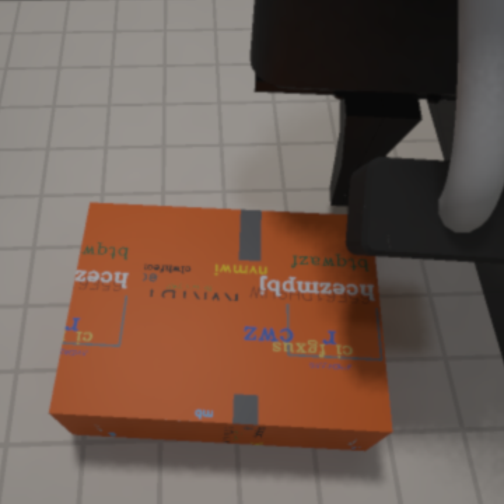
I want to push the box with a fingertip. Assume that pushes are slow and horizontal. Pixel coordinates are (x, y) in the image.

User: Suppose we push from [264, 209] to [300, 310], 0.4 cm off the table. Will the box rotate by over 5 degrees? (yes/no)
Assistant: yes
